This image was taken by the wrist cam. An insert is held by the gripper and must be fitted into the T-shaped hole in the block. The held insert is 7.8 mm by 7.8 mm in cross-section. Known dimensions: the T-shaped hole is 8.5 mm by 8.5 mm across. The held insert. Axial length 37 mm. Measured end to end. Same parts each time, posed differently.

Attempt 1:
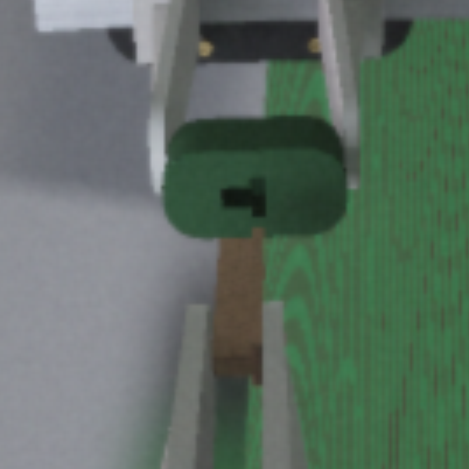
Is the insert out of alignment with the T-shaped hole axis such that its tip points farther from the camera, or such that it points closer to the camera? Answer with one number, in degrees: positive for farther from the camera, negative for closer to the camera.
0

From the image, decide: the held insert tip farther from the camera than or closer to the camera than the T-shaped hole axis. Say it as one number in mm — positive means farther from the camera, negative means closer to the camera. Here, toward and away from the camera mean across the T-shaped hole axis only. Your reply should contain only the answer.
0.0

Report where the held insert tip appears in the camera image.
(242, 245)

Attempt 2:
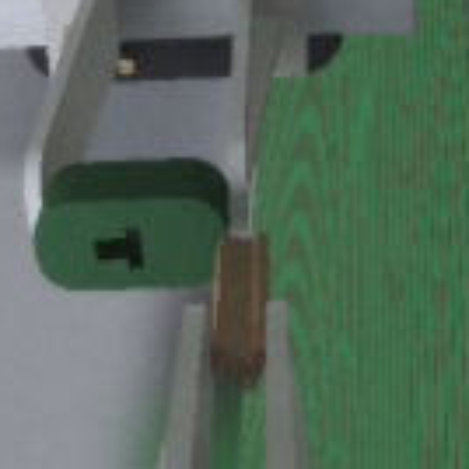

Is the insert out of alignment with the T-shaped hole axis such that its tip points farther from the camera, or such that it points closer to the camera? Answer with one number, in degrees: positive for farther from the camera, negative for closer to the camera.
1

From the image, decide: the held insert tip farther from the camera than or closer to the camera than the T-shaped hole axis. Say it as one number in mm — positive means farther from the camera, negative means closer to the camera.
-5.1

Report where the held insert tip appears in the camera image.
(240, 245)

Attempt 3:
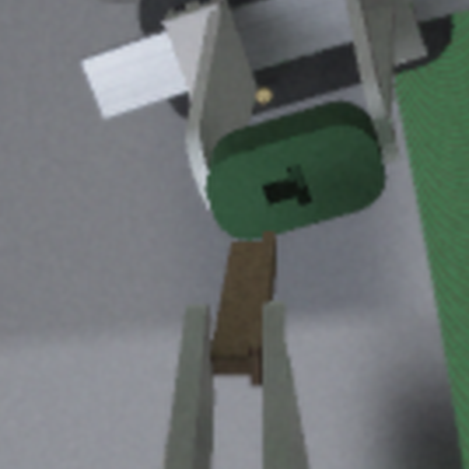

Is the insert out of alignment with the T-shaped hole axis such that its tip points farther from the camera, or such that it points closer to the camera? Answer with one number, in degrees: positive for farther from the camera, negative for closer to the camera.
-4

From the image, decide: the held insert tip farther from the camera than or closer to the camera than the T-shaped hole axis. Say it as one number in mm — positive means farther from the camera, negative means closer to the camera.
1.6

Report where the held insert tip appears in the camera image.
(254, 248)

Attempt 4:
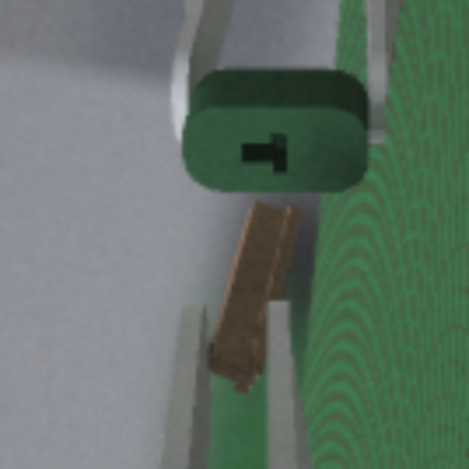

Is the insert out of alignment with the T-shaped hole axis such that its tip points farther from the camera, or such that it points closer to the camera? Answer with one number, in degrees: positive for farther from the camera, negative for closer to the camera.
-9

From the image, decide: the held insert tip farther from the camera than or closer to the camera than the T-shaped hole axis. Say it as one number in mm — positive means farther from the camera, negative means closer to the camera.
-0.5

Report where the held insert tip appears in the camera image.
(272, 213)

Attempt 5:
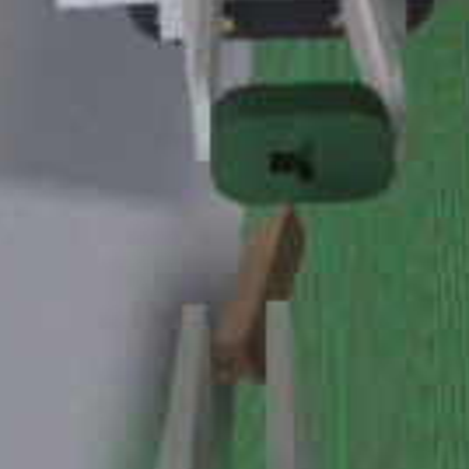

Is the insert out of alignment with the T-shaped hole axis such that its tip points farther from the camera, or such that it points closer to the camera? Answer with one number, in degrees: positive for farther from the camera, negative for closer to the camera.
-9

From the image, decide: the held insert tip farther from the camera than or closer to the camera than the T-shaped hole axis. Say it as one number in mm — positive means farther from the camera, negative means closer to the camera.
1.1

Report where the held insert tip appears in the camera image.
(278, 222)

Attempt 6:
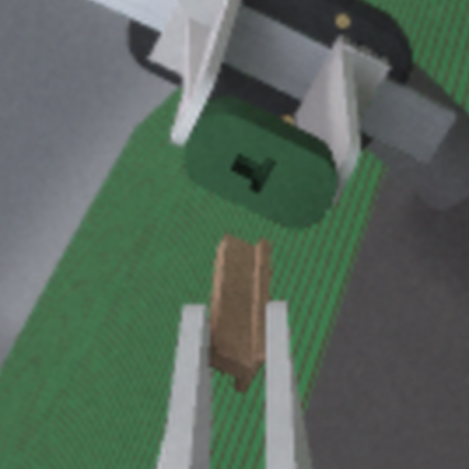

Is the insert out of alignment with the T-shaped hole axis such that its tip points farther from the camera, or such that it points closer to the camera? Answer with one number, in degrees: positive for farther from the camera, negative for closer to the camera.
-7

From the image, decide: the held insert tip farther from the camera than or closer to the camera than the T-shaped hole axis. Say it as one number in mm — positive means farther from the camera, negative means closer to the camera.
-3.1

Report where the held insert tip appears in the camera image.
(241, 248)

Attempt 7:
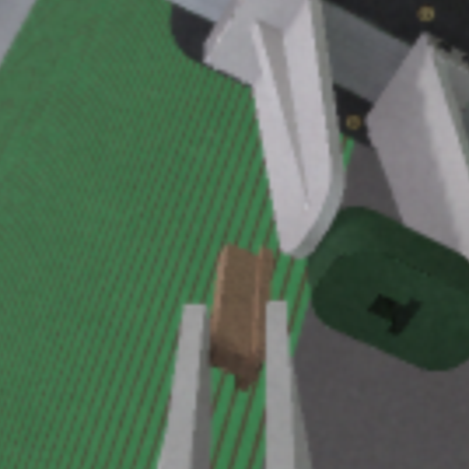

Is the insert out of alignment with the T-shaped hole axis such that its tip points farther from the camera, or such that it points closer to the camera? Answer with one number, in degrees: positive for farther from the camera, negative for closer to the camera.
7

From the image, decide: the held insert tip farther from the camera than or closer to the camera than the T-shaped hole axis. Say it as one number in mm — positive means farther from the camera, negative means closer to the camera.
-16.6

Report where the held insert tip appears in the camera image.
(243, 258)

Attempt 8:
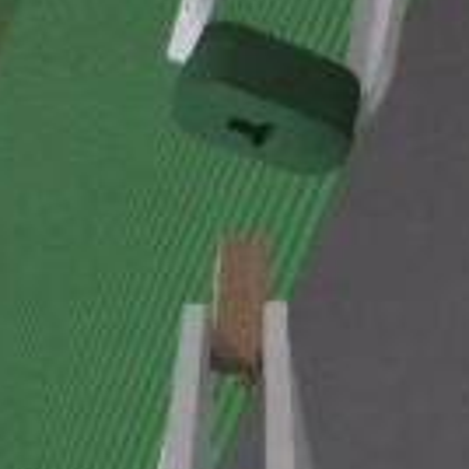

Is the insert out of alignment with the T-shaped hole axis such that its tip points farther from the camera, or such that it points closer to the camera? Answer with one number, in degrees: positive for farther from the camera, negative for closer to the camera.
30

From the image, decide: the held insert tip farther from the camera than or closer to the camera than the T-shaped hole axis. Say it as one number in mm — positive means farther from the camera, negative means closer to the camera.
-4.4

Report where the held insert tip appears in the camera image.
(240, 245)
